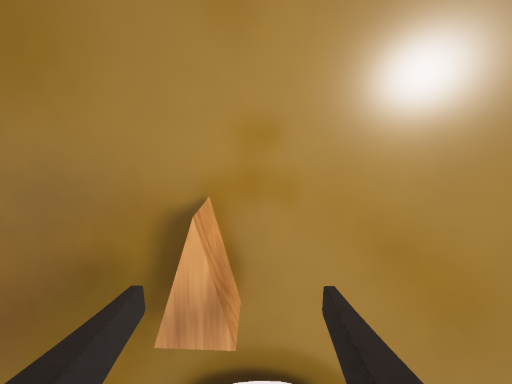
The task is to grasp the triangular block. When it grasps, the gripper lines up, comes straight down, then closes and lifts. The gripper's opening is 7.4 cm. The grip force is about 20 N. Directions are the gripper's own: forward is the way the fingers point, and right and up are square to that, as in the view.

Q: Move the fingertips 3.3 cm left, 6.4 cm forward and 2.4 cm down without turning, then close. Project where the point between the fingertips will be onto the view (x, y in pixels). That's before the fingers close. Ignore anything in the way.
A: [194, 270]

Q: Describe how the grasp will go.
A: It's held firmly, and lifts cleanly.
